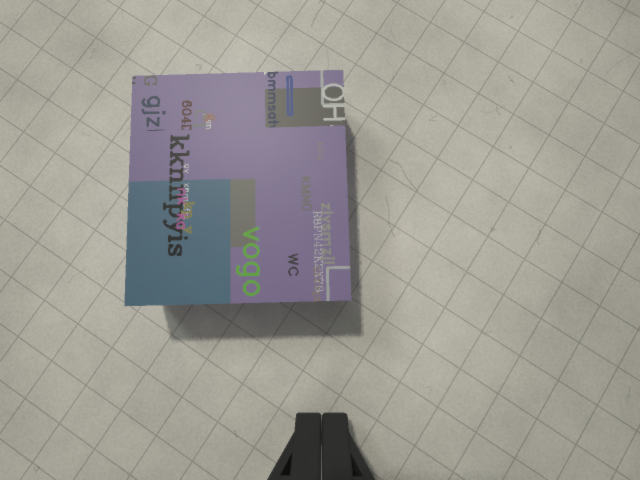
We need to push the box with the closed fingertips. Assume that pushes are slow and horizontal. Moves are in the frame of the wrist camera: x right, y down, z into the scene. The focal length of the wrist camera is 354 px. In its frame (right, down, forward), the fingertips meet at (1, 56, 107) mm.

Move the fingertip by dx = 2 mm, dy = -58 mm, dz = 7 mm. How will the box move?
It slides, and turns counterclockwise by about 20° (seen from above).

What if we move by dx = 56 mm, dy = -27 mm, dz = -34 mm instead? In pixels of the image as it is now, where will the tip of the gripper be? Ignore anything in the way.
(595, 382)

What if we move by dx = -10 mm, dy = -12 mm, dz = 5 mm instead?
(290, 379)
